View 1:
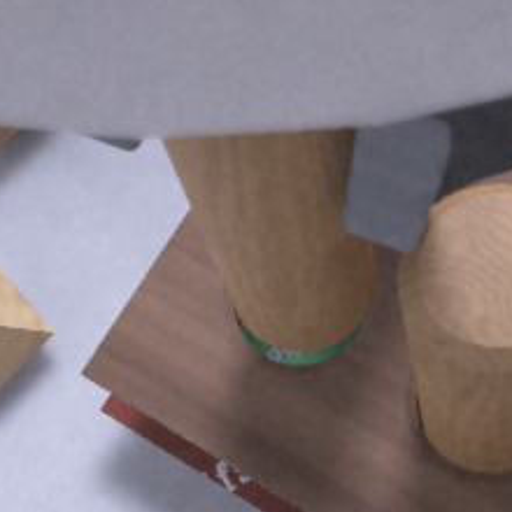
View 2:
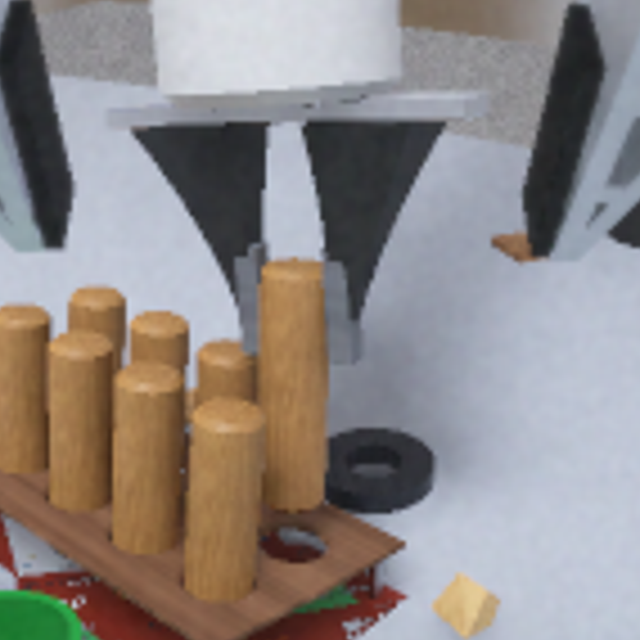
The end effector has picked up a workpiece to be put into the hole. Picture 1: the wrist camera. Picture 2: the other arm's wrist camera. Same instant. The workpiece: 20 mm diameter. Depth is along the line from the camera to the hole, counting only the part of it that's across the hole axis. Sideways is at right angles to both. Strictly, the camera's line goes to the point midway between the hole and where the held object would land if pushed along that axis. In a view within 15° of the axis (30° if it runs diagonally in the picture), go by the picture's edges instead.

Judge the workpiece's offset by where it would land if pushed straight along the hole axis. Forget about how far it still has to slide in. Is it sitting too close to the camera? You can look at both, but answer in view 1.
Yes
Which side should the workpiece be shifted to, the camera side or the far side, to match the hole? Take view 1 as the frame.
The far side, 4 mm.
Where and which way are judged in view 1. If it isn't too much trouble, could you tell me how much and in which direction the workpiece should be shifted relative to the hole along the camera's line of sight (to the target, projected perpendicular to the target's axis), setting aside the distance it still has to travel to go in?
4 mm away from the camera
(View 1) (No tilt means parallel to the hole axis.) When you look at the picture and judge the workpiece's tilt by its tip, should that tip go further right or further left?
The tip should go further right.
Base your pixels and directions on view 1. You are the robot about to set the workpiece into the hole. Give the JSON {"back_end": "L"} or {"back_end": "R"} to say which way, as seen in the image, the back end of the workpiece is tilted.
{"back_end": "R"}
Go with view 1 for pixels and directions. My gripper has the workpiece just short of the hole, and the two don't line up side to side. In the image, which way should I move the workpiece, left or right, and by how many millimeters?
Left, 1 mm
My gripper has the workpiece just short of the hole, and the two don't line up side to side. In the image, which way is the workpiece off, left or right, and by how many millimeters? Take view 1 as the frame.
Right, 1 mm
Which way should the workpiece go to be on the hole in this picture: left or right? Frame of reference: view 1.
left
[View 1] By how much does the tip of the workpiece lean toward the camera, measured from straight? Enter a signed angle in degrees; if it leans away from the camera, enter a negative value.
-3°
